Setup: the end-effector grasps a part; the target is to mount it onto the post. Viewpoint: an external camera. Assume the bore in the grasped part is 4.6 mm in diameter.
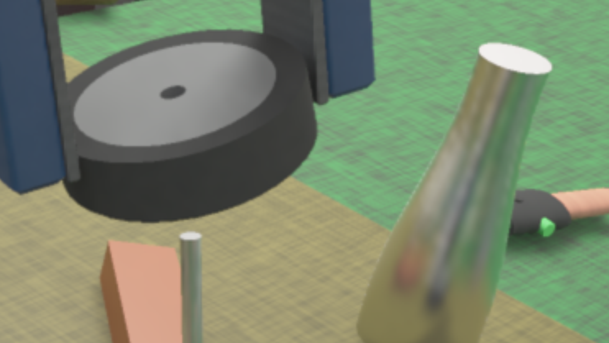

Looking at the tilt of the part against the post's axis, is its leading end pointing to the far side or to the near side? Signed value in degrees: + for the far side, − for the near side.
12
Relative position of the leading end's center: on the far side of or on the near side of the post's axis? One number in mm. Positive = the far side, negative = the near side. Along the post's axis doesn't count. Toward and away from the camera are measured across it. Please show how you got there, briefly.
Leading end at [187, 153], post at [190, 236]
Gap along the axis ≈ 16.7 mm
Pushed straight on, it lands at [189, 241]
Its miss has a component of 5.6 px to the near side
Scale that way ≈ 2.02 px/mm
Offset = 5.6 / 2.02 = 2.8 mm
Final answer: -2.8
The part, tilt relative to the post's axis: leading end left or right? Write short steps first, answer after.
Leading end at [187, 153]
10 mm back along its center line: [175, 104]
If it were straight, that would be at [186, 98]
The difference has a component of 10.8 px left
At about 5.89 px/mm, that's 10.8 / 5.89 = 1.8 mm
Its tail end leans asin(1.8 / 10) = 10° that way, so its leading end points right
Final answer: right
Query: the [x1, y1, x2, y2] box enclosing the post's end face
[179, 232, 201, 239]
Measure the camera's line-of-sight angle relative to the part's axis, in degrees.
60
